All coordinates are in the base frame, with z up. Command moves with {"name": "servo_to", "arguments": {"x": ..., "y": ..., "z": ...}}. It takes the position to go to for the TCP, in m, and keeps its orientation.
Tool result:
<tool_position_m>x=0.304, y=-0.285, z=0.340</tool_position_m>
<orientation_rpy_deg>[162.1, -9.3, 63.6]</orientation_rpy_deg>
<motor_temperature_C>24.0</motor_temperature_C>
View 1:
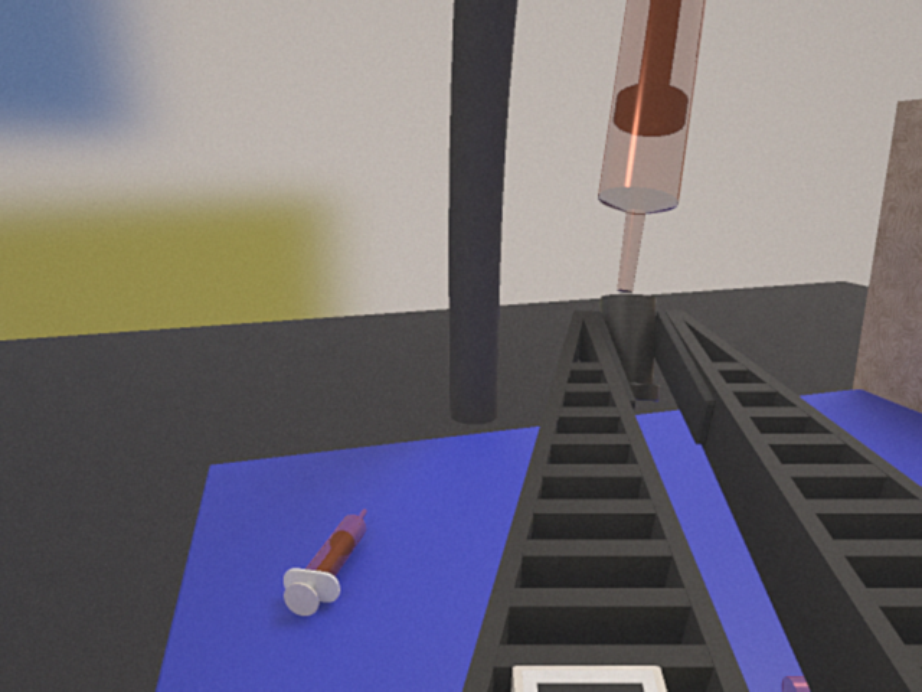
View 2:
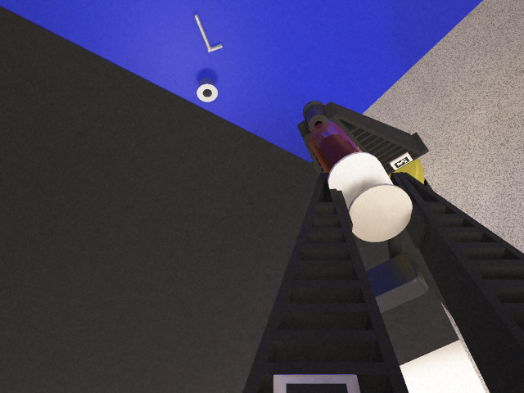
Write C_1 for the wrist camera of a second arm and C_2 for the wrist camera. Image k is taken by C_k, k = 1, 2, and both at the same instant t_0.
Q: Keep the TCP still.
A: {"name": "servo_to", "arguments": {"x": 0.304, "y": -0.285, "z": 0.340}}
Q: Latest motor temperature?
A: 24.0 C
